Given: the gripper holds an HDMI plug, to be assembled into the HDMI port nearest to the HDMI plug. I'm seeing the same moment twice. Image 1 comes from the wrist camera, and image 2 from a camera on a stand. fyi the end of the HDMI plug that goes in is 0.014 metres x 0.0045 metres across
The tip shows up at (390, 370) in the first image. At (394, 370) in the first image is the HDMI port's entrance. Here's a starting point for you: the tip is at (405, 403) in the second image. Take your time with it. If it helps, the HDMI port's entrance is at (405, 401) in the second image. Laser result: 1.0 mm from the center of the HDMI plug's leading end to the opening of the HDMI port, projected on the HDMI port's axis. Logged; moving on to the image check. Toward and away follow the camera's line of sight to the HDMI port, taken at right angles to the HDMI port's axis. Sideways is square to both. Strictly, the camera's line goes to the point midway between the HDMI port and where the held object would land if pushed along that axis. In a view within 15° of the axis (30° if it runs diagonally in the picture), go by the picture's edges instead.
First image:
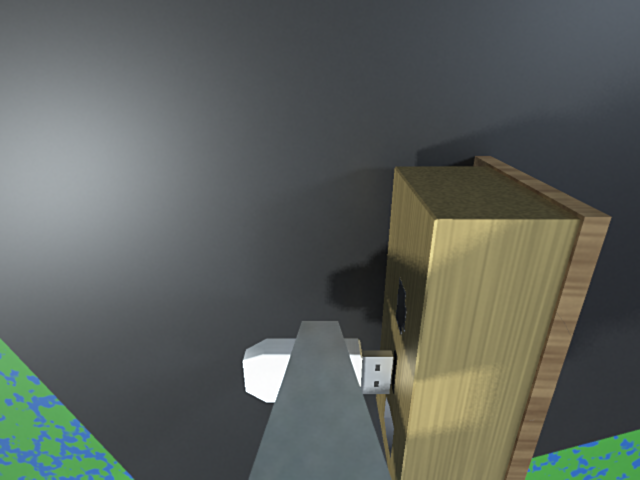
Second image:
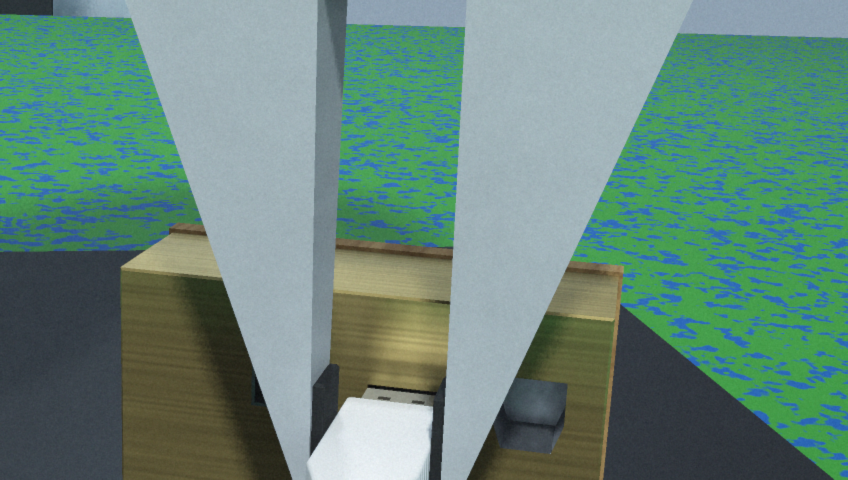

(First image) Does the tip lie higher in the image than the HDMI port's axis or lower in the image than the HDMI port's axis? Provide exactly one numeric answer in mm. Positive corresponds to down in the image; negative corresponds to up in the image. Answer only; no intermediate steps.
0.0
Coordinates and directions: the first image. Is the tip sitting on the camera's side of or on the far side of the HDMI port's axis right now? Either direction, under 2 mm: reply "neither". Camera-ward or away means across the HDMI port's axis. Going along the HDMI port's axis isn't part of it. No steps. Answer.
neither
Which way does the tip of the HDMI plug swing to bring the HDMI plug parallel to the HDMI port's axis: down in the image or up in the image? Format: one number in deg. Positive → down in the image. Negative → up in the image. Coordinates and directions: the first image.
0
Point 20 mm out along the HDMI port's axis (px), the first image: (325, 370)
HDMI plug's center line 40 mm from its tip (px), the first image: (254, 370)
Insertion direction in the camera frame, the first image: [1.00, 0.00, 0.00]
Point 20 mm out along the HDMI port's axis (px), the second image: (383, 445)
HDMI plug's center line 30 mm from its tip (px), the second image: (369, 472)
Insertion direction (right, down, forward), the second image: [0.17, -0.24, 0.95]
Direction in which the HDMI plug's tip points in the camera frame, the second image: [0.17, -0.24, 0.95]
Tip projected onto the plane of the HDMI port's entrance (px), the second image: (406, 401)
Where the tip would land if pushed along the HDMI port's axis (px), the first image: (394, 370)
